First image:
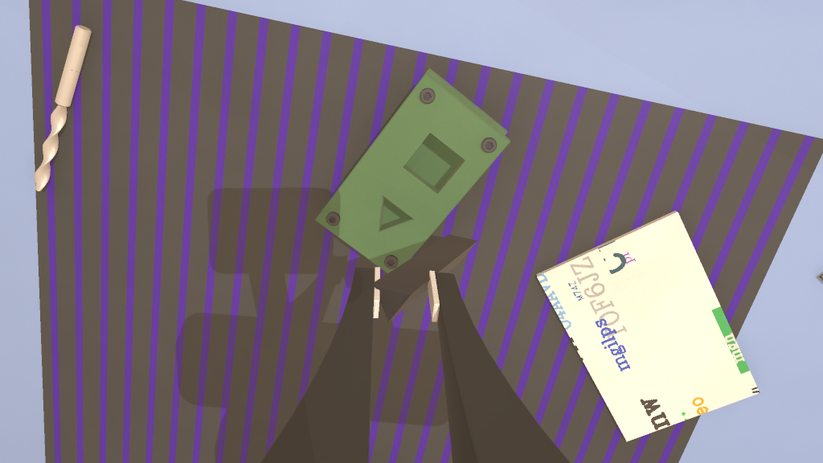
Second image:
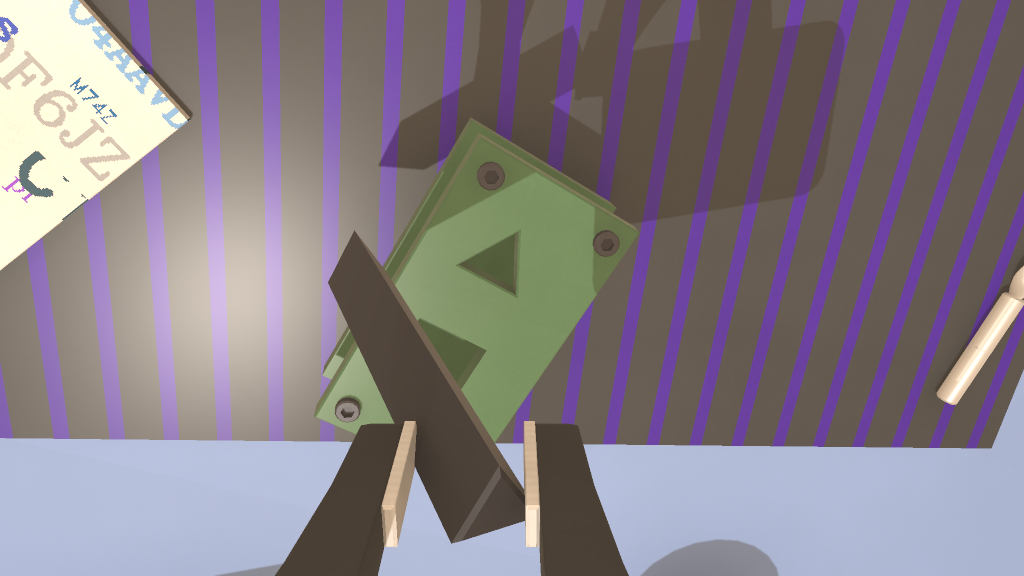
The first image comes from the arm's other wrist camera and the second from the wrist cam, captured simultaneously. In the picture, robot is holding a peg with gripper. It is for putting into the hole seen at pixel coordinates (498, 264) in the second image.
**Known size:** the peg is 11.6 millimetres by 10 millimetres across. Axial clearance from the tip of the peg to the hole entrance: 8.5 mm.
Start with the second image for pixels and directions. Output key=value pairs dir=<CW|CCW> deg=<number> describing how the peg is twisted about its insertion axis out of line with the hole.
dir=CCW deg=32
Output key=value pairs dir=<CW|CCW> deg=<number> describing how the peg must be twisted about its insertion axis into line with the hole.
dir=CW deg=32
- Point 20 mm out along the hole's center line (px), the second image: (511, 302)
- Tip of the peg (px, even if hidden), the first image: (462, 245)
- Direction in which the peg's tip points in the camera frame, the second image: [-0.41, -0.45, 0.79]
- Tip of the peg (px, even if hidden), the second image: (356, 260)
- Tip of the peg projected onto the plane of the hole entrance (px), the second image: (358, 246)
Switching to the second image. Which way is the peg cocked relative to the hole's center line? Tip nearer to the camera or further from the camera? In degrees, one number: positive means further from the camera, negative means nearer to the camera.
-8
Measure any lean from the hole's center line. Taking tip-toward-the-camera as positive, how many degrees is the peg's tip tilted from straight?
8 degrees
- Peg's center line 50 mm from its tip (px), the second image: (443, 414)
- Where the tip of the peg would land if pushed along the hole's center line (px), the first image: (462, 237)
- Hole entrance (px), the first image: (391, 216)
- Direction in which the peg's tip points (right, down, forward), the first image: [0.36, -0.19, 0.91]
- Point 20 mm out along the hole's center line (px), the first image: (384, 234)
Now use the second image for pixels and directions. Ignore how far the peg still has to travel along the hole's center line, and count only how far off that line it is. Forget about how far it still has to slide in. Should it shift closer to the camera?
No
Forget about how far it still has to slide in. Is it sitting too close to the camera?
Yes
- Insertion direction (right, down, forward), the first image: [0.09, -0.35, 0.93]
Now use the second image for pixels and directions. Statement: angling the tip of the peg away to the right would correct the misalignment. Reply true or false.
true
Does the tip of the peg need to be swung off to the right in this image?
Yes.
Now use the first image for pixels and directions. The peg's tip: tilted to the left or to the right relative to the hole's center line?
Right
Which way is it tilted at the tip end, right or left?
right
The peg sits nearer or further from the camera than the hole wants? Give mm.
Further, 2.9 mm.
